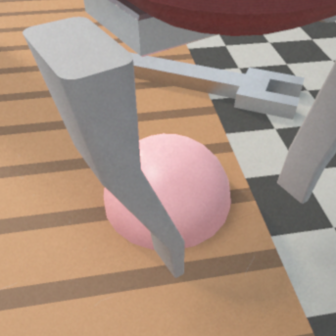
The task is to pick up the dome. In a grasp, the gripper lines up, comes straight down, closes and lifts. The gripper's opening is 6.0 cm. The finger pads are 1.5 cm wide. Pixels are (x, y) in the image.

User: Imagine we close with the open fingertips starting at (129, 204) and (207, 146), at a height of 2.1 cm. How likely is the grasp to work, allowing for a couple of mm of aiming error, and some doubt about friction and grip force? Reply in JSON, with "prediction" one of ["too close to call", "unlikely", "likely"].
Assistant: {"prediction": "unlikely"}
